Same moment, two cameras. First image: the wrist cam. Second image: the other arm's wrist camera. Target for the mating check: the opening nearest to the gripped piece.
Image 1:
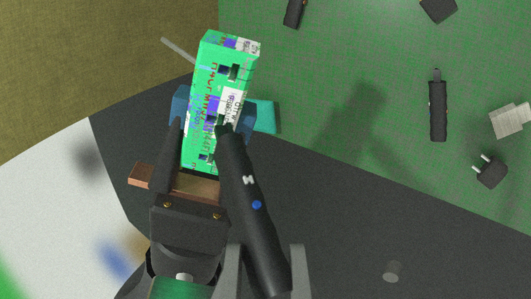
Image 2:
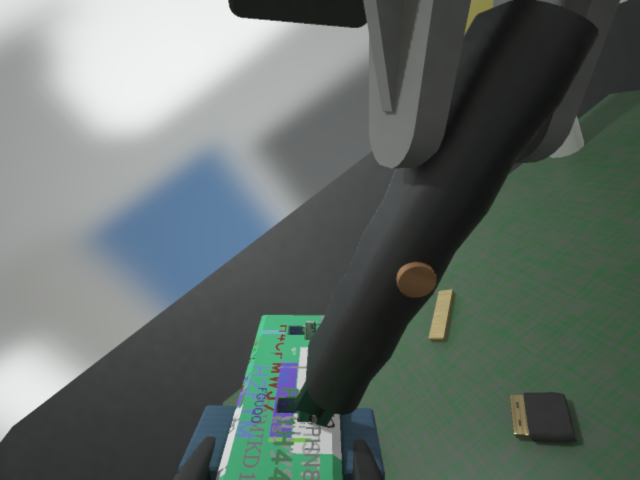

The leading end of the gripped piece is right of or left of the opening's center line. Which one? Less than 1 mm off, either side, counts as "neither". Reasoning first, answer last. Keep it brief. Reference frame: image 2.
Leading end at [310, 408], opening at [295, 404]
Gap along the axis ≈ 1.7 mm
Pushed straight in, it lands at [310, 413]
Its miss has a component of 15.4 px right
Scale that way ≈ 3.92 px/mm
Offset = 15.4 / 3.92 = 3.9 mm
Answer: Right
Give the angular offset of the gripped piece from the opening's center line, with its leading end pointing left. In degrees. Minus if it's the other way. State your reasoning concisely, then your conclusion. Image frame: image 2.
Leading end at [310, 408]
50 mm back along its center line: [404, 243]
If it were straight, that would be at [309, 222]
The difference has a component of 92.9 px right
At about 5.31 px/mm, that's 92.9 / 5.31 = 17.5 mm
Its back end leans asin(17.5 / 50) = 20° that way, so its leading end points left
Answer: 20
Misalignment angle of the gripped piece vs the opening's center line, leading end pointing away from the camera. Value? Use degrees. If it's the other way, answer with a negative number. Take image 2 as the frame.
4
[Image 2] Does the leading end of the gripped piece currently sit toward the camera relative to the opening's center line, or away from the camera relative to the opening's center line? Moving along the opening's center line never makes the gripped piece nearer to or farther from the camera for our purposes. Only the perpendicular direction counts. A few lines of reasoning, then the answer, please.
Image 2: leading end at [310, 408], opening at [295, 404]
Image 1: leading end at [221, 127], opening at [215, 120]
Let g be the gap along the axis, d the offset away from image 2's camera, and s the offset to the right in image 2
s ≈ 3.9 mm
In image 2 it looks -1.1 mm out along the axis: 0.63 g + 0.78 d - 0.03 s = -1.1
In image 1 it looks 2.8 mm out along the axis: 0.62 g - 0.78 d - 0.08 s = 2.8
Solving: g = 1.7 mm, d = -2.6 mm
Answer: Toward
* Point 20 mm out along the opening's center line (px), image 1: [208, 146]
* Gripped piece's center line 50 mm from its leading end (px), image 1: [247, 212]
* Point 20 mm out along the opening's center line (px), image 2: [293, 344]
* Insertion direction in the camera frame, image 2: [-0.01, 0.91, 0.41]
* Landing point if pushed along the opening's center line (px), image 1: [222, 125]
